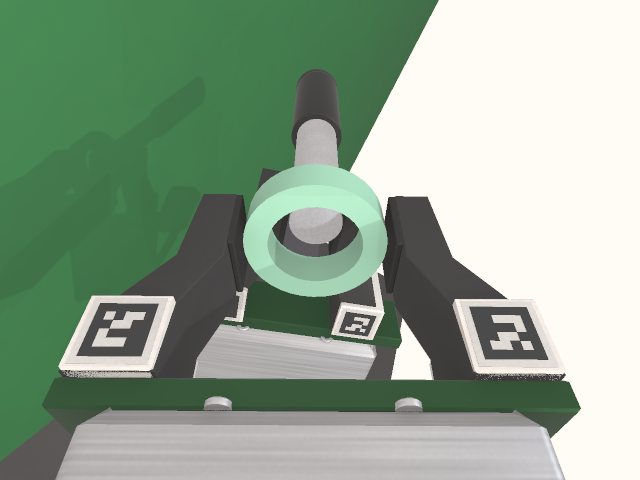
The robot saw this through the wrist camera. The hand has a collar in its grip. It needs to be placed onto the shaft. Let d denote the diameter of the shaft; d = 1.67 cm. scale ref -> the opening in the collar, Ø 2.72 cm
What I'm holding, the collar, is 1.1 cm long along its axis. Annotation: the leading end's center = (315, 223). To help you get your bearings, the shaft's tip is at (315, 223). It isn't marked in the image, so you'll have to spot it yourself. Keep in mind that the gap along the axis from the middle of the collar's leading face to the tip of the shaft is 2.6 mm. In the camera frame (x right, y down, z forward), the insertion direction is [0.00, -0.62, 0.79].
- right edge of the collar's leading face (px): (382, 223)
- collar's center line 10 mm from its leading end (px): (315, 244)
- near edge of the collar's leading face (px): (316, 163)
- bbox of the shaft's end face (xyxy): [289, 201, 342, 244]
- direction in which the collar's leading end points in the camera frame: [0.00, -0.62, 0.79]
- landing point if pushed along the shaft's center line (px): (315, 218)
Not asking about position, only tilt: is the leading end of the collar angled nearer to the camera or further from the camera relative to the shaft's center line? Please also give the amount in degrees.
0°
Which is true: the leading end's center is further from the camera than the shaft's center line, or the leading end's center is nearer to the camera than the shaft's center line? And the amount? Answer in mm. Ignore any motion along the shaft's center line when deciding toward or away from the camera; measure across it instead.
nearer, 1.9 mm
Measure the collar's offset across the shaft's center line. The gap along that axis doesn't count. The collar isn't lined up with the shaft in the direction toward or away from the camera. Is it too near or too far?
Too near
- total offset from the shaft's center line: 1.9 mm
